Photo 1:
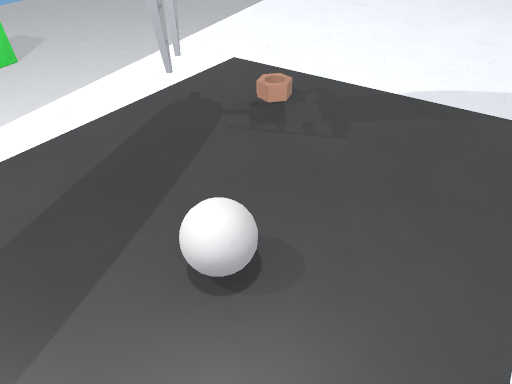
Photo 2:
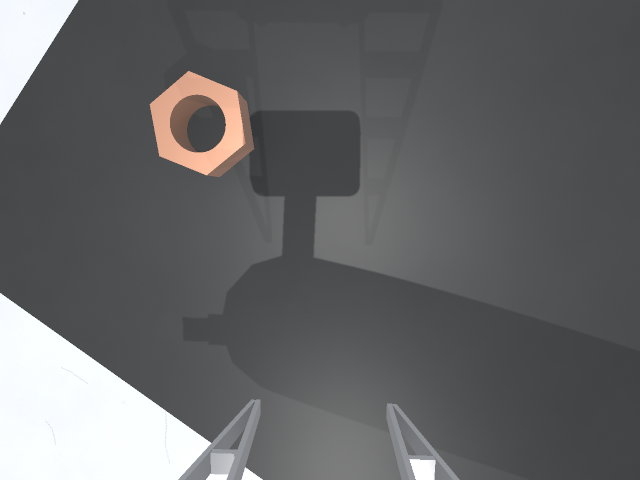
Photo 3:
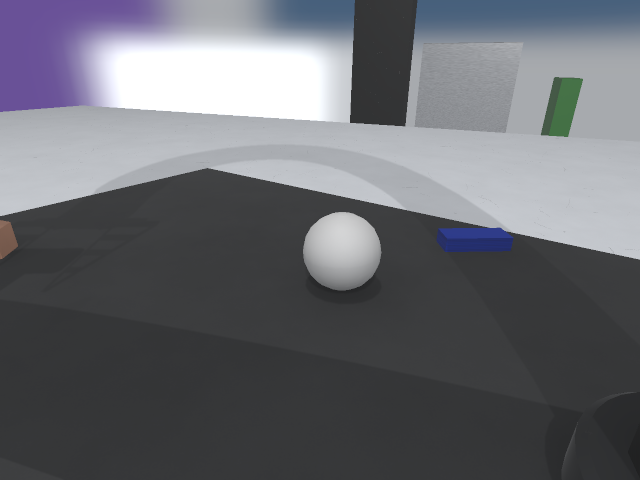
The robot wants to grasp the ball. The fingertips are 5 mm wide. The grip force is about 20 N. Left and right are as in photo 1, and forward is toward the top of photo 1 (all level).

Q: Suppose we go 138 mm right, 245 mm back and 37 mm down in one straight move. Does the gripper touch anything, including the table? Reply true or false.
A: false
